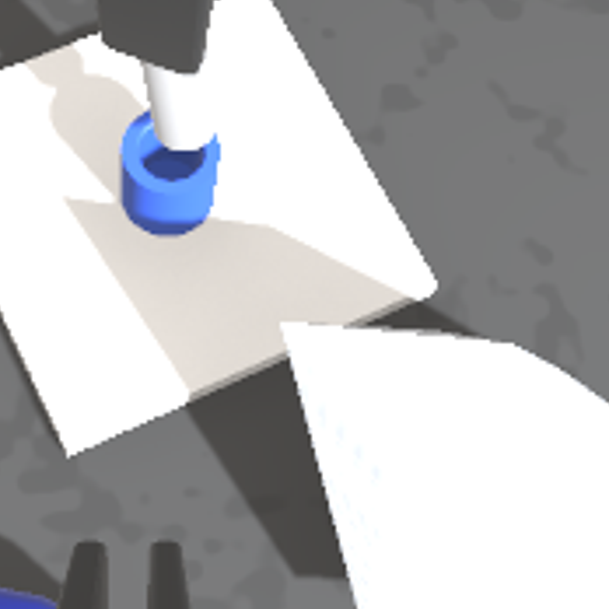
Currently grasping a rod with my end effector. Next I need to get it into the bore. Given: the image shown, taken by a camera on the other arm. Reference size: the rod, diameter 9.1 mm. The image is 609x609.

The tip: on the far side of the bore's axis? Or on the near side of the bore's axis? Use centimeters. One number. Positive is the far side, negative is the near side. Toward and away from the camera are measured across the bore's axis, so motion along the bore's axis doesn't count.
-0.06
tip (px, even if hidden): [185, 127]
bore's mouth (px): [171, 149]
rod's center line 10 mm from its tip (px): [178, 84]
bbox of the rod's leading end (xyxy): [158, 104, 213, 149]
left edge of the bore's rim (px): [138, 146]
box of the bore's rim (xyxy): [138, 120, 203, 178]
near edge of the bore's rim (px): [168, 178]
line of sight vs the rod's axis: 36°
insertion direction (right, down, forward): [-0.05, 0.41, 0.91]
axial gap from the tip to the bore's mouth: 0.81 cm
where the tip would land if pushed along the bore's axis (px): [183, 154]
